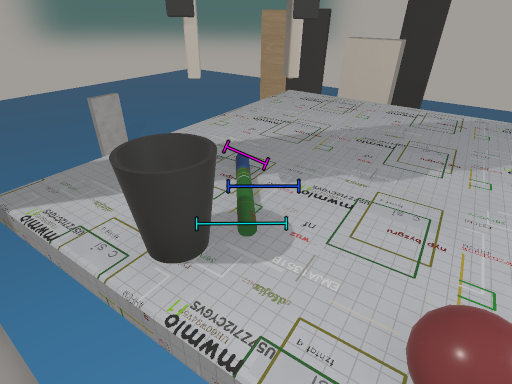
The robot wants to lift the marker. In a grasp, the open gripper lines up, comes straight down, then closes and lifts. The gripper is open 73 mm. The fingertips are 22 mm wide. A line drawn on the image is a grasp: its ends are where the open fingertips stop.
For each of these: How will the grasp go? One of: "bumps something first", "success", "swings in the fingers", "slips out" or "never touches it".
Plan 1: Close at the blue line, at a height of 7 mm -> success
